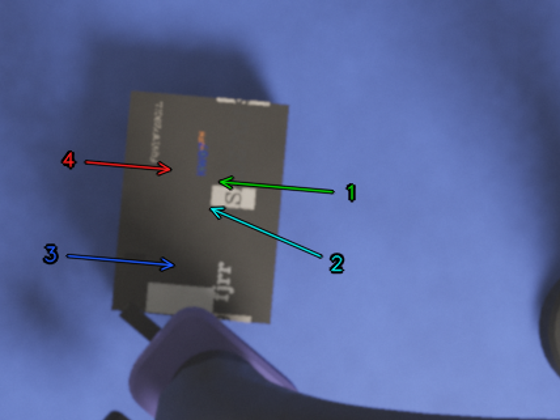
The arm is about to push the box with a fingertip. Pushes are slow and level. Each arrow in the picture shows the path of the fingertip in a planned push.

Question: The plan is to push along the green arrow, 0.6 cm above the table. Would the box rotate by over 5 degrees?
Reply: Yes.
